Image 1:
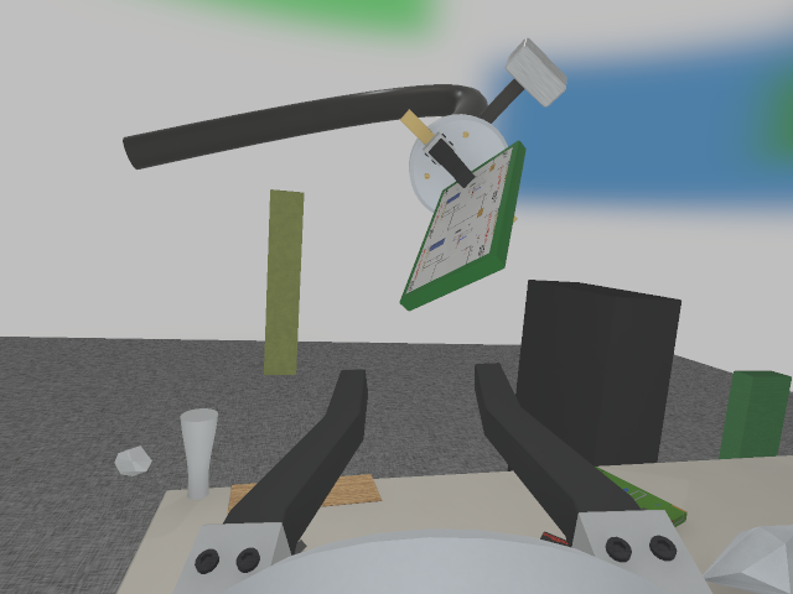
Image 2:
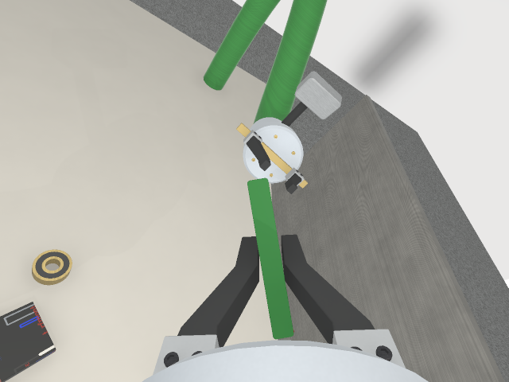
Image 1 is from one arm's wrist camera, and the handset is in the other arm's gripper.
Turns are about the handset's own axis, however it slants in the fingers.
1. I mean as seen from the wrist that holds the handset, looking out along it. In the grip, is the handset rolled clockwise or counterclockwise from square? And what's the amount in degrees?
6 deg counterclockwise
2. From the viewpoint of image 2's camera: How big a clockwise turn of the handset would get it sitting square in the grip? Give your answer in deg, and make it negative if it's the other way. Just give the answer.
6
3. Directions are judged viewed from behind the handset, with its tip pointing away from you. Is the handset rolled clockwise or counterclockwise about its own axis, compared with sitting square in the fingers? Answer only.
counterclockwise
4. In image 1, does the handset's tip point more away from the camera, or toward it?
toward
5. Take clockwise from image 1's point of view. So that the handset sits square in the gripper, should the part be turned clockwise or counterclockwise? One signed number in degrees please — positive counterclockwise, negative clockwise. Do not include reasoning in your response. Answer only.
6
